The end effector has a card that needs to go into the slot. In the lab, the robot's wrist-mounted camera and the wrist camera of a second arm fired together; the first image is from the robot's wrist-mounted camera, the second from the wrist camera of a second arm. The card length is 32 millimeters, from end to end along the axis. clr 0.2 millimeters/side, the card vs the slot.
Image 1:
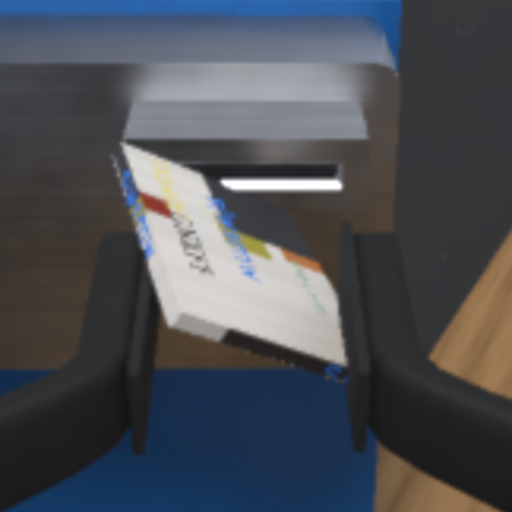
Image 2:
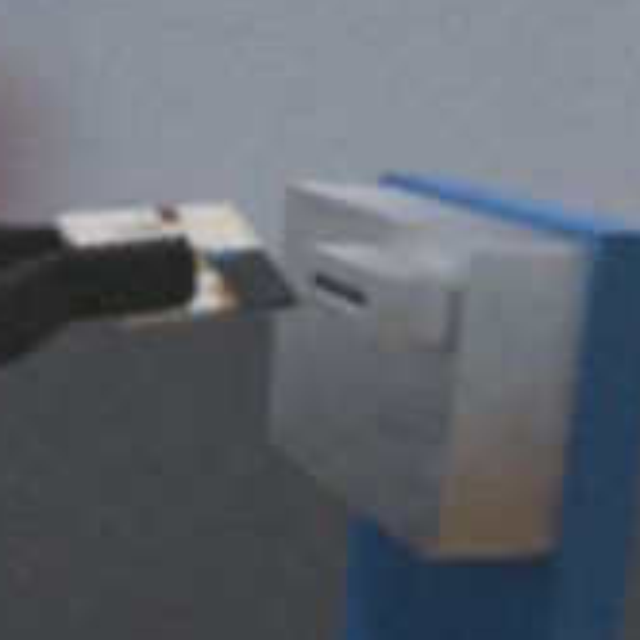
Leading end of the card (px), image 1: [202, 183]
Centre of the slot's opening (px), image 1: [246, 175]
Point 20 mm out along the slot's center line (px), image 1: [245, 257]
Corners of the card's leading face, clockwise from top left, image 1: [121, 141], [285, 207], [277, 221], [112, 156]
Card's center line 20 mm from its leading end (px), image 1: [247, 279]
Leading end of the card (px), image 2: [263, 255]
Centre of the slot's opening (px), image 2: [336, 291]
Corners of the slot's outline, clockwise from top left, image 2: [311, 271], [365, 296], [364, 312], [310, 287]
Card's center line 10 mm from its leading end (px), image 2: [211, 259]
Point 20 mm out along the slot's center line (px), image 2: [218, 289]
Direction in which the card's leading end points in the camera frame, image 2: [0.83, -0.15, 0.53]
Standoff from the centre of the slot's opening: 11 mm
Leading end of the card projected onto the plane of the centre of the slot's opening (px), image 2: [327, 257]
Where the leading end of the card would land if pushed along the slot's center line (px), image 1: [206, 142]
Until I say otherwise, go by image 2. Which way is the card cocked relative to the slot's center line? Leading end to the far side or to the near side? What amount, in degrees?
15.5° to the far side
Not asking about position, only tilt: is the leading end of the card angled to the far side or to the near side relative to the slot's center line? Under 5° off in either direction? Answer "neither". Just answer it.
Far side
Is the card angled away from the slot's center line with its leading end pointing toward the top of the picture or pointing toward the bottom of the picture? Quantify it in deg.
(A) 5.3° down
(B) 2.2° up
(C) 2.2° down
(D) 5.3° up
D
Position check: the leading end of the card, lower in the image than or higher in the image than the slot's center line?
Higher
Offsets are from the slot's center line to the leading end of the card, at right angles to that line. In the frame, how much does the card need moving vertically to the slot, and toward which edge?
6 mm, toward the bottom edge
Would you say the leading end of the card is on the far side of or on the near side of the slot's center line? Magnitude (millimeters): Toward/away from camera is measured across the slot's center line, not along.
5 mm to the far side
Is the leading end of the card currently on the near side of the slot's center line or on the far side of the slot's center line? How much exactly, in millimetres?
5 mm to the far side
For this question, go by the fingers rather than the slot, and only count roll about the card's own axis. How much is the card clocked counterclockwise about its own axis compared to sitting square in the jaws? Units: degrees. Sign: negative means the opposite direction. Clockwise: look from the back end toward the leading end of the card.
-31.8
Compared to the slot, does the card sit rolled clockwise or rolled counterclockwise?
Clockwise
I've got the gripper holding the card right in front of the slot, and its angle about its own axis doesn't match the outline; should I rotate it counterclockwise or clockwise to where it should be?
Rotate it 31.4° counterclockwise.
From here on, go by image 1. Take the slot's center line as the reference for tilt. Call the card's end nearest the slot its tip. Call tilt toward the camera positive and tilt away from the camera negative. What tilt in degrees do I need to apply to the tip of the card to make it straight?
-2.3°
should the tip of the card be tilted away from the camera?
yes
